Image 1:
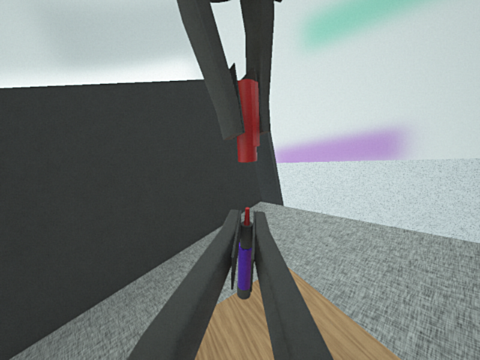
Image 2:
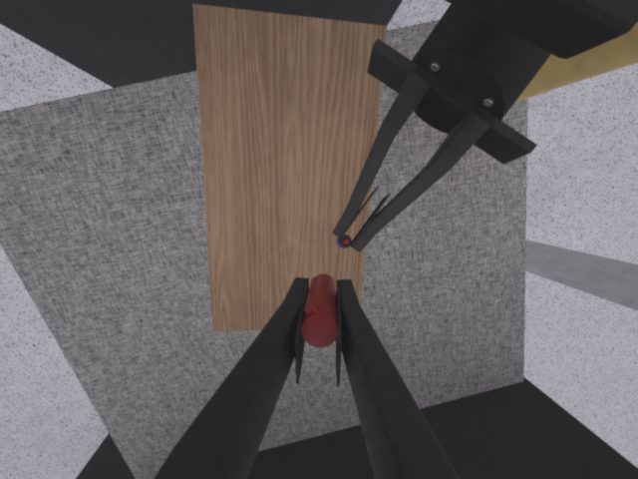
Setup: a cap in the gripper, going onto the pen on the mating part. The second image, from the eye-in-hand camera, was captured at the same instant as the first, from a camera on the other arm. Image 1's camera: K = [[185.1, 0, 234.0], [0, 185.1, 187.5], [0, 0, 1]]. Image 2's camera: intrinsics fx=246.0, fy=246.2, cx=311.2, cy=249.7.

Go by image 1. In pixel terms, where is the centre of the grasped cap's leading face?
(247, 160)
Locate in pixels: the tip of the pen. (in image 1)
(247, 208)
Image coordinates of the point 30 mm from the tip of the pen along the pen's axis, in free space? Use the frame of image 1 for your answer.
(249, 157)
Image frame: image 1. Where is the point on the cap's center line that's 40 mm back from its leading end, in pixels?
(244, 95)
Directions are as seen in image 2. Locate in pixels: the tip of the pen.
(347, 241)
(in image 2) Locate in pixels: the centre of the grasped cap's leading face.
(323, 284)
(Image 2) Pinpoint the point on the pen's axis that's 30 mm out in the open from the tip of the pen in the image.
(351, 241)
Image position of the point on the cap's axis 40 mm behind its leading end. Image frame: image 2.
(320, 321)
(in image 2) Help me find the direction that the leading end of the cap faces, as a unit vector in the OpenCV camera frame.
[0.08, -0.20, 0.98]
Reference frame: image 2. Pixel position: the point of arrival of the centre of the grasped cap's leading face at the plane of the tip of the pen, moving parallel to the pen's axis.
(324, 278)
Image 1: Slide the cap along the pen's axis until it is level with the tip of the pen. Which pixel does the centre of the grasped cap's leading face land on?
(246, 189)
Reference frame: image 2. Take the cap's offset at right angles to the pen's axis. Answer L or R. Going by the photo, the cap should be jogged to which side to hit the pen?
R
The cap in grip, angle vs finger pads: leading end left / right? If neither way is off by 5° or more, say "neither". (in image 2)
neither
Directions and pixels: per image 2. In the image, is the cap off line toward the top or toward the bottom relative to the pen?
Toward the bottom
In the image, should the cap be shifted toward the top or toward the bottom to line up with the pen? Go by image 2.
Toward the top
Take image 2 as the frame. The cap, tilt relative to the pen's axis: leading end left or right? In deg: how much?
0°
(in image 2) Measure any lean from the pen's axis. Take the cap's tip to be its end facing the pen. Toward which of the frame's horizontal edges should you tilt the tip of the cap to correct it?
Toward the bottom edge
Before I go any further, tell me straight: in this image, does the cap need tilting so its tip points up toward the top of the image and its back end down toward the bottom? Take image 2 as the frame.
No
